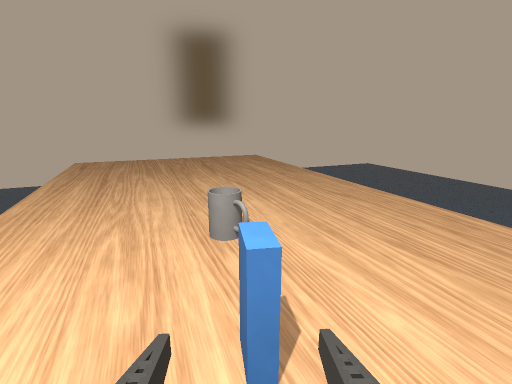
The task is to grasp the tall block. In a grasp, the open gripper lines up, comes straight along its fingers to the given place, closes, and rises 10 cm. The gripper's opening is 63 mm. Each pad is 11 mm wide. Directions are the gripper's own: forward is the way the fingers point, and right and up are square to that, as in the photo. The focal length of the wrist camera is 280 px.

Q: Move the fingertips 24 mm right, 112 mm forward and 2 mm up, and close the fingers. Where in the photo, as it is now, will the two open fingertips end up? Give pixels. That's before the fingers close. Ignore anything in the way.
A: (235, 234) and (313, 233)

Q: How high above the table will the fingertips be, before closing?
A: 131 mm

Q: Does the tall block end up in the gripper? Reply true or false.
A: true
